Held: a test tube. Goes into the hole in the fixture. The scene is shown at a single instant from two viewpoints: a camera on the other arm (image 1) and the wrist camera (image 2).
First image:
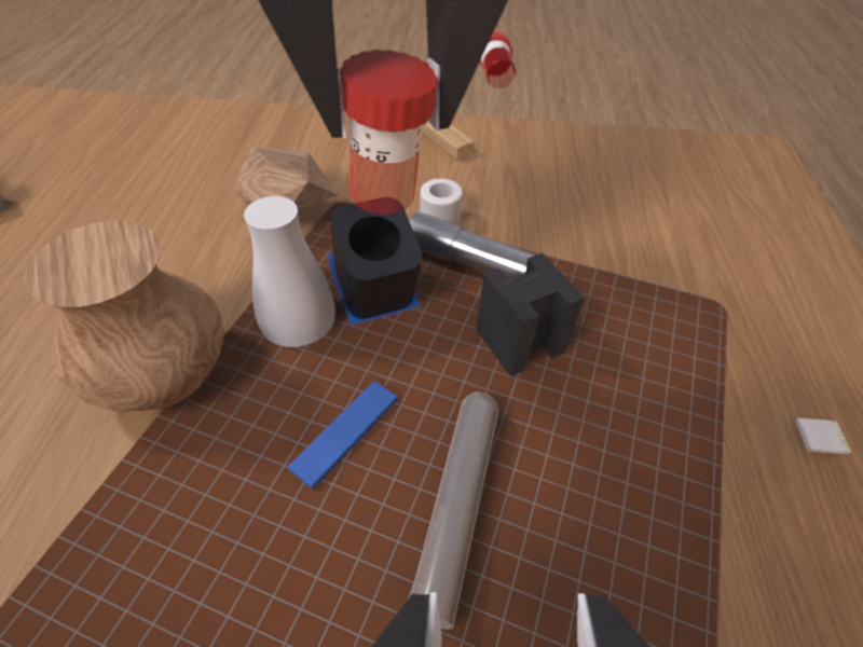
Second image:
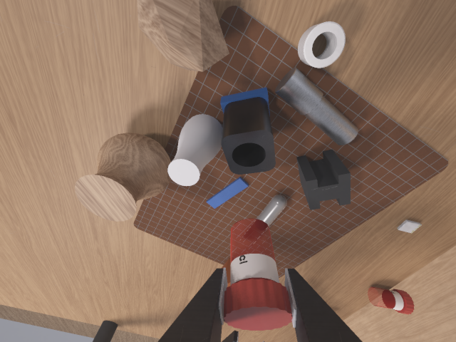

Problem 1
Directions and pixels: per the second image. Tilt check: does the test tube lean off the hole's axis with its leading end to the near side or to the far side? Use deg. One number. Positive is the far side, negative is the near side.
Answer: 13
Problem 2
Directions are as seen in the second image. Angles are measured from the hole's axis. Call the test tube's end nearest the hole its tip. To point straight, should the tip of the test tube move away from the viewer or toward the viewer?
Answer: toward
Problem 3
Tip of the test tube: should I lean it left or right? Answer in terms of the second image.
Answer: Right.
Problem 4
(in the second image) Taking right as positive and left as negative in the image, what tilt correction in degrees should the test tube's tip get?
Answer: 3°
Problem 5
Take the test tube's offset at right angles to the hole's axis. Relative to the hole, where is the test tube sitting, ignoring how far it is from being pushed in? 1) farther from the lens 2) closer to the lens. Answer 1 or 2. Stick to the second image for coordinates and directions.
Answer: 1
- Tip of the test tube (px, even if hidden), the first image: (382, 194)
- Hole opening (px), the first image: (374, 238)
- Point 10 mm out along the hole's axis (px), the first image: (375, 227)
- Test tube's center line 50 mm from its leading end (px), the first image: (388, 86)
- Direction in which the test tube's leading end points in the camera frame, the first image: [-0.12, 0.61, 0.78]
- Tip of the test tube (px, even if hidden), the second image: (249, 229)
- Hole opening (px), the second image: (248, 155)
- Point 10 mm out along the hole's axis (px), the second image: (249, 164)
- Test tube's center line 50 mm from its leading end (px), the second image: (257, 309)
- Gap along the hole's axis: 60 mm
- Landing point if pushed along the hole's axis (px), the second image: (247, 168)
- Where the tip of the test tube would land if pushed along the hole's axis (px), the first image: (377, 264)
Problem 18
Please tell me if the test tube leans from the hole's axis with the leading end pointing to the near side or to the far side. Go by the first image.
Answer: Near side
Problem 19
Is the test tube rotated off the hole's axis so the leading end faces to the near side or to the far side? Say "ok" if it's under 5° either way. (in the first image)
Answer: Near side
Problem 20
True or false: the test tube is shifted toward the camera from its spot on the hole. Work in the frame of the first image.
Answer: True
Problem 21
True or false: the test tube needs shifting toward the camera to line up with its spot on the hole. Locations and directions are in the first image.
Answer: False
